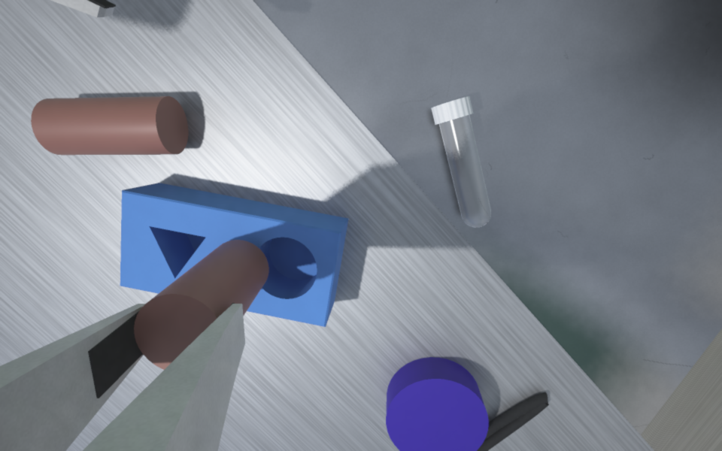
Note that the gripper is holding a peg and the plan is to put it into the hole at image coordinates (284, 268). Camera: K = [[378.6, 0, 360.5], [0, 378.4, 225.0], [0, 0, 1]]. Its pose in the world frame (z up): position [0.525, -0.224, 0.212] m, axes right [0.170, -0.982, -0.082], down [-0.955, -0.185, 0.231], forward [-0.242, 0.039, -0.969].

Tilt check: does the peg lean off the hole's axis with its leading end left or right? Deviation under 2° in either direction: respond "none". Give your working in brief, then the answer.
Leading end at (239, 268)
50 mm back along its center line: (198, 313)
If it were straight, that would be at (187, 313)
The difference has a component of 10.5 px right
At about 2.55 px/mm, that's 10.5 / 2.55 = 4.1 mm
Its tail end leans asin(4.1 / 50) = 5° that way, so its leading end points left
Answer: Left
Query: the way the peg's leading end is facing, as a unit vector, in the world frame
[-0.01, 0.08, -1.00]
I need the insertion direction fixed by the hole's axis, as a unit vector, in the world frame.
[0.00, 0.00, -1.00]
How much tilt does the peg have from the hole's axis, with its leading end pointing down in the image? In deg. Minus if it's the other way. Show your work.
Leading end at (239, 268)
50 mm back along its center line: (198, 313)
If it were straight, that would be at (187, 313)
The difference has a component of 0.2 px down in the image
At about 2.45 px/mm, that's 0.2 / 2.45 = 0.1 mm
Its tail end leans asin(0.1 / 50) = 0° that way
Answer: 0
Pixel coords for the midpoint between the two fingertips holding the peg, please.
(194, 321)
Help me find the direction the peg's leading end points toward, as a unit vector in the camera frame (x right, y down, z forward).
[0.00, -0.23, 0.97]
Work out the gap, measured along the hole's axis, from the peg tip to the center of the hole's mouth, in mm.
4.4 mm
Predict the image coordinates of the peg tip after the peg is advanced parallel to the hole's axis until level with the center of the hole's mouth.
(242, 265)
